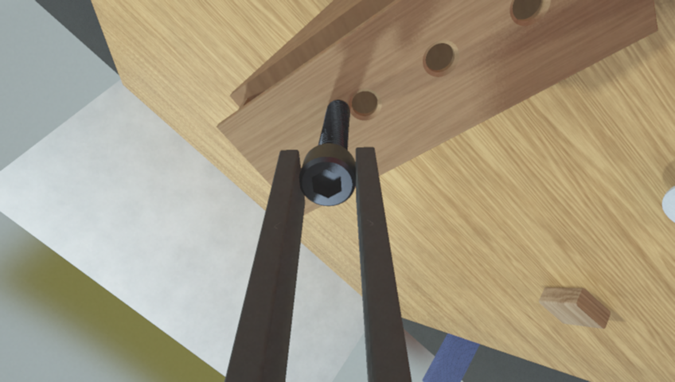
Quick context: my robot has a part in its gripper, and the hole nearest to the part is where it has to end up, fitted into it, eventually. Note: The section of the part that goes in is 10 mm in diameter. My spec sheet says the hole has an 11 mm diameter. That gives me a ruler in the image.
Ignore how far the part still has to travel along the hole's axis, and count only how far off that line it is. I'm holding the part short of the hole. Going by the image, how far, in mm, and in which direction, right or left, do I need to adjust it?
11.0 mm, right
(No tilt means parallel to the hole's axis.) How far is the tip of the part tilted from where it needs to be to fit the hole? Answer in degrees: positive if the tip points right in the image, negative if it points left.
+2°
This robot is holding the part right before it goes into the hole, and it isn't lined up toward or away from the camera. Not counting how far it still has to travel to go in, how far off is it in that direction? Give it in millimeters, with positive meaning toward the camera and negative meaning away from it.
-0.8 mm
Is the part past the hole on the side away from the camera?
Yes
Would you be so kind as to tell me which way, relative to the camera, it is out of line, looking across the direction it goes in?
Away from the camera
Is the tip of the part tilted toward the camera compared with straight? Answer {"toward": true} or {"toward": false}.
{"toward": false}
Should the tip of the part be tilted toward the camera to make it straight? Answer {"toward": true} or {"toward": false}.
{"toward": true}
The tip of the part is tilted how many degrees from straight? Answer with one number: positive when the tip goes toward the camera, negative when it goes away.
-4°
